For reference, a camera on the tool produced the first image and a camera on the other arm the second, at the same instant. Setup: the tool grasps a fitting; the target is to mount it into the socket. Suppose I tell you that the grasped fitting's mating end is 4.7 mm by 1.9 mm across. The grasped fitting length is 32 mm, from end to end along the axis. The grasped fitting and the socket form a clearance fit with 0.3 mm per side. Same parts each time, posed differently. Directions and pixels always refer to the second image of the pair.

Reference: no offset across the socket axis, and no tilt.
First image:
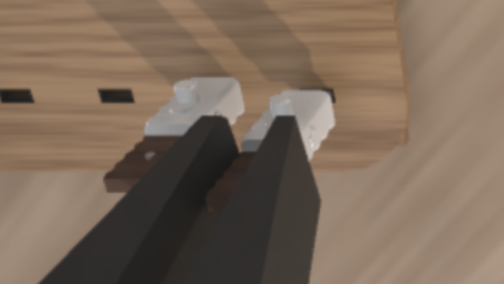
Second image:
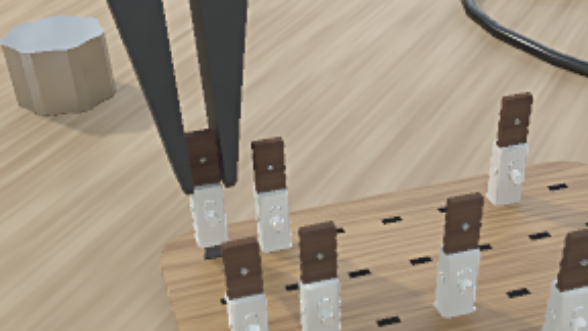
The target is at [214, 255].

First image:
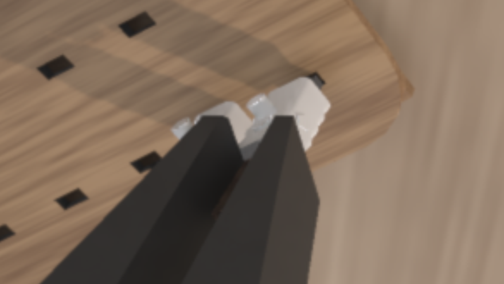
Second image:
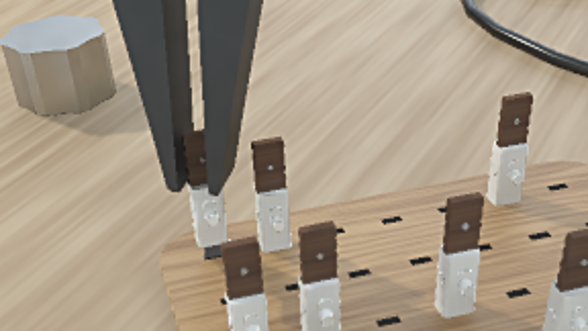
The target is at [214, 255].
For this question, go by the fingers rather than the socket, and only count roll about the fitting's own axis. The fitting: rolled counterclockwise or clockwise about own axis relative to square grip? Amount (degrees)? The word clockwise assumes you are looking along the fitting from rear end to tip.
Counterclockwise, 26°
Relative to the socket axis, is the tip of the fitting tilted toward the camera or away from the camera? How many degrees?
0°
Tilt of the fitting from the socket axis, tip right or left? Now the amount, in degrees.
0°
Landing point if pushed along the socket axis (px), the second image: [214, 255]

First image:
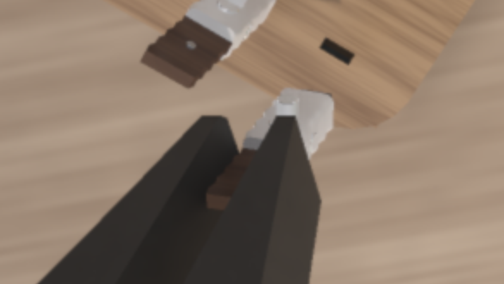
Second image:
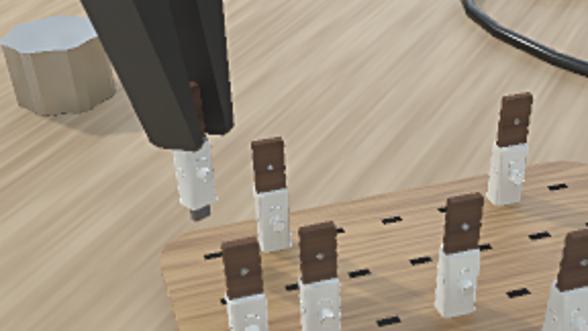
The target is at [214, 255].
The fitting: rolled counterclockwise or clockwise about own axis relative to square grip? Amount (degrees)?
Clockwise, 11°
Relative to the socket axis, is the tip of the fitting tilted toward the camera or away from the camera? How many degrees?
0°
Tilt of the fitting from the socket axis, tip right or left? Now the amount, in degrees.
0°
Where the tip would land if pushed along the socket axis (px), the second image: [205, 249]

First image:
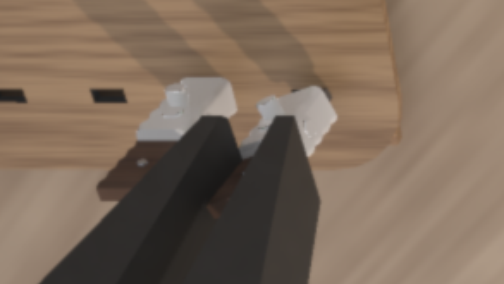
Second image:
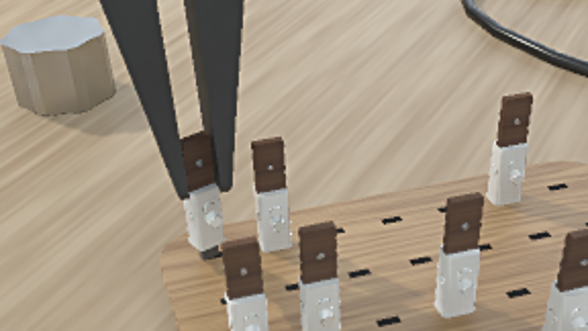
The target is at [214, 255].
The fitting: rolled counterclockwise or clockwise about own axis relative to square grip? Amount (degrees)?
Counterclockwise, 20°
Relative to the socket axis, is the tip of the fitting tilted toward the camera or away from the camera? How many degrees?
Away, 3°
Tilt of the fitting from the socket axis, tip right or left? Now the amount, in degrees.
0°
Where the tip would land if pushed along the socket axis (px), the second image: [209, 256]

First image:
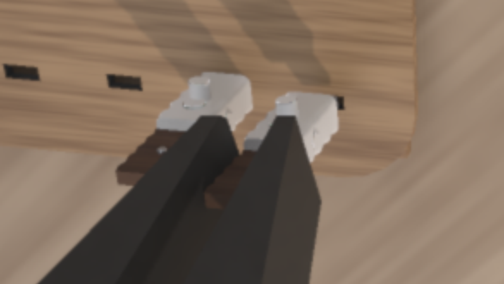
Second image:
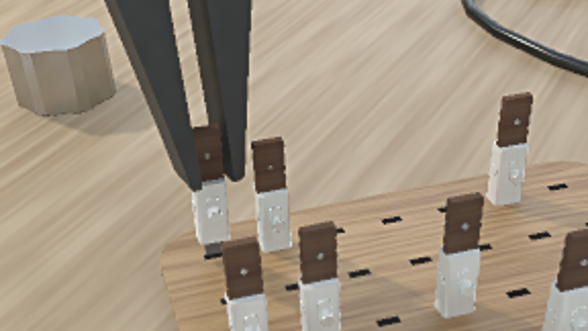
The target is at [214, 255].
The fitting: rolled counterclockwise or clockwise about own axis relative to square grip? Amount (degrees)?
Clockwise, 4°
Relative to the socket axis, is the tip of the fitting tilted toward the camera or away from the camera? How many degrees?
Away, 1°
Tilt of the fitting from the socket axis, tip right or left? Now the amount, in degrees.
Left, 2°
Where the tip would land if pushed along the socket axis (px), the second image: [215, 258]

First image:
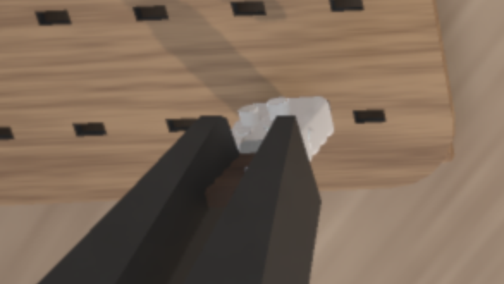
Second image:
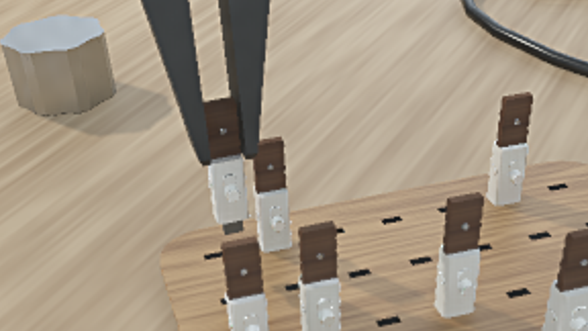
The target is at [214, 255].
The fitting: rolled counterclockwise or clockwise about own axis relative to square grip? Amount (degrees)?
Counterclockwise, 3°
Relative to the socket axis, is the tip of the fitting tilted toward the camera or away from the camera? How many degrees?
Away, 2°
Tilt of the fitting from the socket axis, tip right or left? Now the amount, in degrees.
0°
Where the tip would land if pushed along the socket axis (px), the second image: [237, 266]
